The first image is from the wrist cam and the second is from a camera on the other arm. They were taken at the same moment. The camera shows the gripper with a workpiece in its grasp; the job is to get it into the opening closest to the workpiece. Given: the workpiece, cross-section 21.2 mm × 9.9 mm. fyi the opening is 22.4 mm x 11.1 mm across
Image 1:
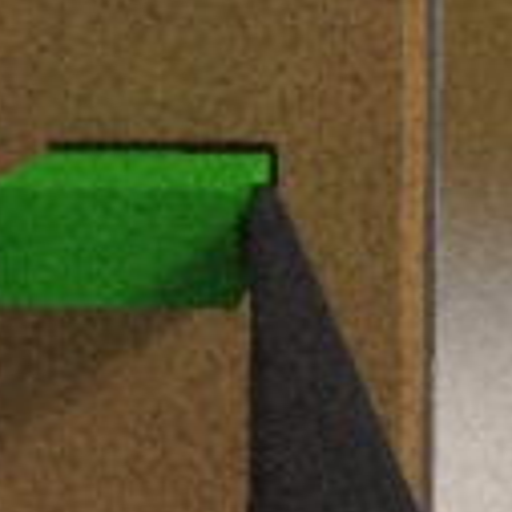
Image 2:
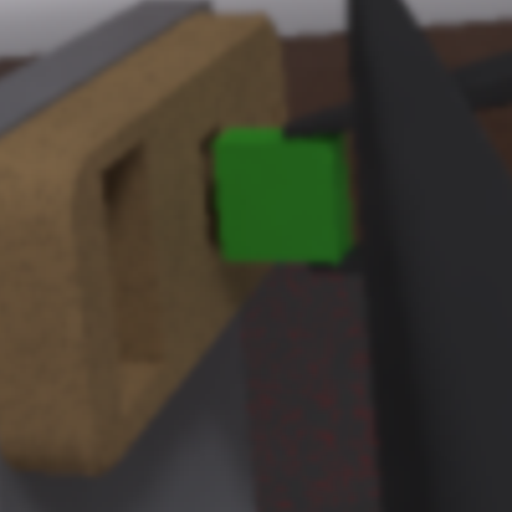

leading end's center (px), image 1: (157, 205)
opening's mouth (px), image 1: (161, 198)
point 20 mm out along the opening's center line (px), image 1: (117, 237)
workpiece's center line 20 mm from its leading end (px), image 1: (111, 246)
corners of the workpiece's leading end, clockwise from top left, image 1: (46, 152), (267, 154), (268, 259), (49, 255)
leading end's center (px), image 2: (226, 193)
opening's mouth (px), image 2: (214, 193)
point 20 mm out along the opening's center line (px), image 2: (324, 194)
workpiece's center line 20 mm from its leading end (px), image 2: (336, 194)
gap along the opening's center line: 2.1 mm
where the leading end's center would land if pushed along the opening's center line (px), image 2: (215, 192)
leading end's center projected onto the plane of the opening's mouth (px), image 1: (161, 202)

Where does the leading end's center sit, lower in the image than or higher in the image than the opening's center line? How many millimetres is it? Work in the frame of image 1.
lower, 0.3 mm

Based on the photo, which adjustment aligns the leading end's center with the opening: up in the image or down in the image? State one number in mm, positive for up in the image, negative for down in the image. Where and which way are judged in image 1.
0.3

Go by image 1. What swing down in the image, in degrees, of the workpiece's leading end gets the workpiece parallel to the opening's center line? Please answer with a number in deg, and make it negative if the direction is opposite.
0
